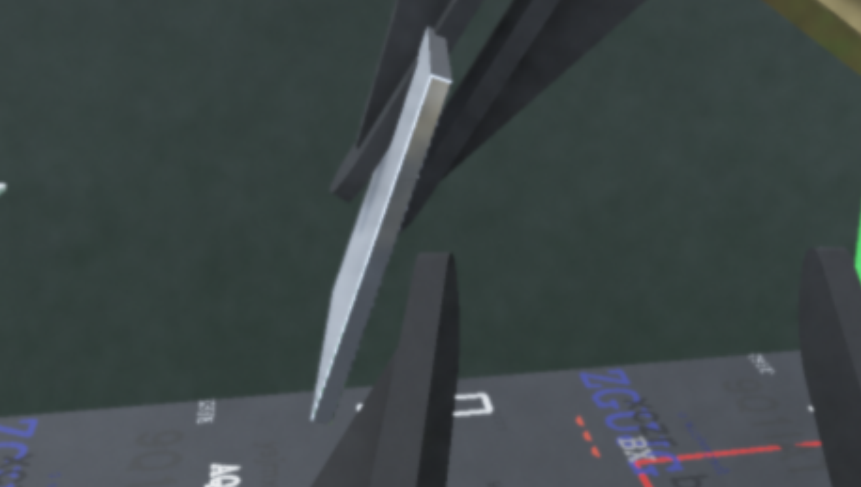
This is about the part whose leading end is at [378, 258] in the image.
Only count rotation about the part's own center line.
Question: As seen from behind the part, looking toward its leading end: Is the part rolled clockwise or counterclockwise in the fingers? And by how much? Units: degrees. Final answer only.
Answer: Clockwise, 15.1 degrees
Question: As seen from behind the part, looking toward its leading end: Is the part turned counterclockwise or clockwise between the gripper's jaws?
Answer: Clockwise
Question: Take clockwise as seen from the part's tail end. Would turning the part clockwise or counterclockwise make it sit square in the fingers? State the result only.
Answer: Counterclockwise
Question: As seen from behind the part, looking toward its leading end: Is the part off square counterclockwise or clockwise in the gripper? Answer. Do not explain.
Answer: Clockwise
